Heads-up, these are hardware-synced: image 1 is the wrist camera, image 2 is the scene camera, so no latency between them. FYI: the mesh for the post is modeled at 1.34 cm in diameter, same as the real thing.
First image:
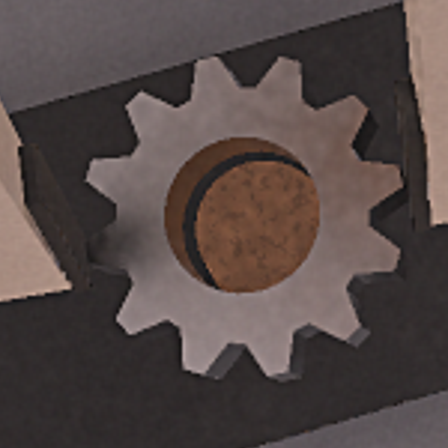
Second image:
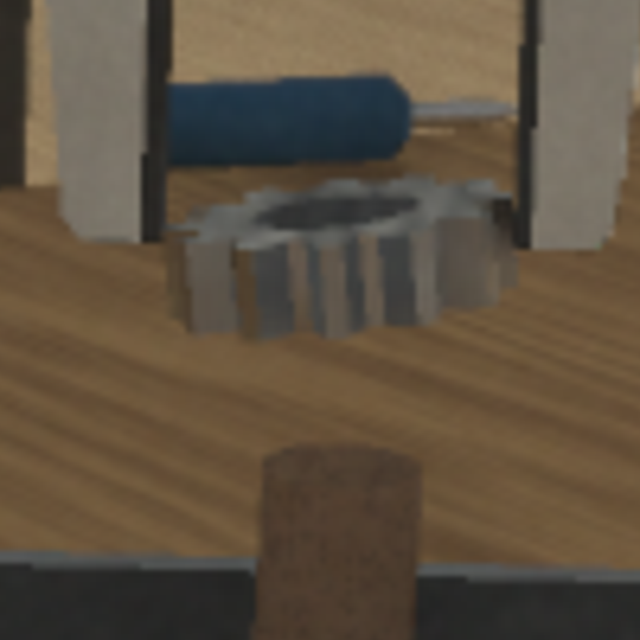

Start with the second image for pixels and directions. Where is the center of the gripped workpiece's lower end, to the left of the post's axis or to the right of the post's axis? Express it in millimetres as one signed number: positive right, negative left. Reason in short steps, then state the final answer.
Leading end at (344, 301), post at (343, 465)
Gap along the axis ≈ 14.2 mm
Pushed straight on, it lands at (335, 470)
Its miss has a component of 7.5 px left
Scale that way ≈ 12.11 px/mm
Offset = 7.5 / 12.11 = 0.6 mm
=> -0.6
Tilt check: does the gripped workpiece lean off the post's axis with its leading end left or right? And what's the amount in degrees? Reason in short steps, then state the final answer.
Leading end at (344, 301)
10 mm back along its center line: (333, 180)
If it were straight, that would be at (350, 181)
The difference has a component of 17.5 px left
At about 12.35 px/mm, that's 17.5 / 12.35 = 1.4 mm
Its upper end leans asin(1.4 / 10) = 8° that way, so its leading end points right
=> 8° right
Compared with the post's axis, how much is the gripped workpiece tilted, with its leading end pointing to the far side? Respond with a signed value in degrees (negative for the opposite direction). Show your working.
Leading end at (344, 301)
10 mm back along its center line: (333, 180)
If it were straight, that would be at (350, 181)
The difference has a component of 1.5 px to the far side
At about 2.92 px/mm, that's 1.5 / 2.92 = 0.5 mm
Its upper end leans asin(0.5 / 10) = 3° that way, so its leading end points to the near side
=> -3
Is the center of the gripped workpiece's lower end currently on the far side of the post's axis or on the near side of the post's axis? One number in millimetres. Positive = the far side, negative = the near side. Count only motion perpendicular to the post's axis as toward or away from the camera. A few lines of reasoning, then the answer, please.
Leading end at (344, 301), post at (343, 465)
Gap along the axis ≈ 14.2 mm
Pushed straight on, it lands at (335, 470)
Its miss has a component of 4.7 px to the near side
Scale that way ≈ 3.38 px/mm
Offset = 4.7 / 3.38 = 1.4 mm
=> -1.4
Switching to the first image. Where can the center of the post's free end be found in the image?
(264, 228)
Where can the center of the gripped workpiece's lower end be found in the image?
(257, 226)
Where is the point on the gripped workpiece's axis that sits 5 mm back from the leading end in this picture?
(247, 218)
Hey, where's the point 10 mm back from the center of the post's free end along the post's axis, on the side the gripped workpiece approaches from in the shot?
(261, 216)
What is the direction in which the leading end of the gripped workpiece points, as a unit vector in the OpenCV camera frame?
[0.09, 0.09, 0.99]
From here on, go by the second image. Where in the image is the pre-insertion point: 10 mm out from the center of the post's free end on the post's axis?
(349, 348)
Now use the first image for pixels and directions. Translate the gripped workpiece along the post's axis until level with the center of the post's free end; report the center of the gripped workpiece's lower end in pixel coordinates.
(261, 244)
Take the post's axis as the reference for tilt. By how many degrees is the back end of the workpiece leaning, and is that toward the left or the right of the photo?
9°, toward the left.
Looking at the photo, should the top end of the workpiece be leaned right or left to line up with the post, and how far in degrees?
Right, 9°
